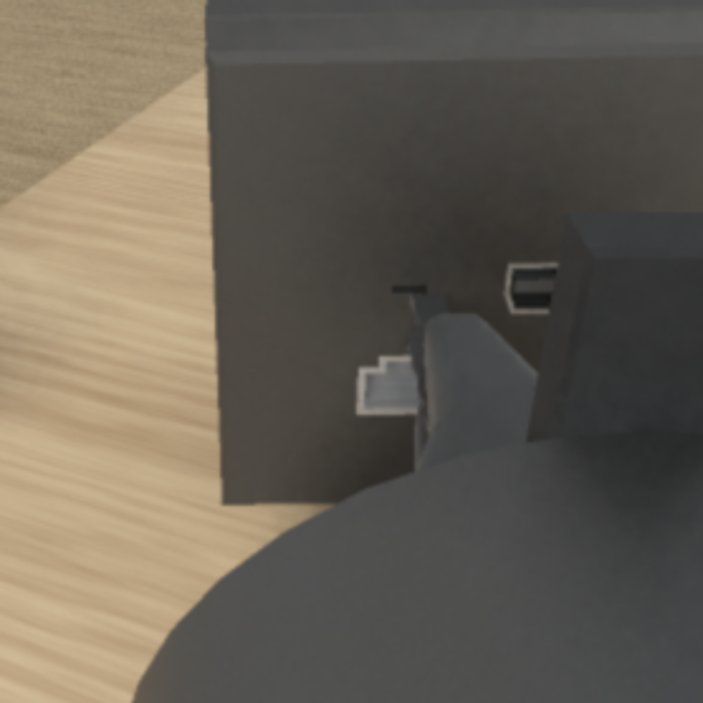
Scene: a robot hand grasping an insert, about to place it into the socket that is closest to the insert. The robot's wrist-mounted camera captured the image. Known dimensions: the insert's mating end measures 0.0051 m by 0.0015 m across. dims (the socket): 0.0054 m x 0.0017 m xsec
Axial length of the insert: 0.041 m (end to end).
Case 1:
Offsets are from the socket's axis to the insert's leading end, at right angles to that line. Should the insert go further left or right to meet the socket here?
left
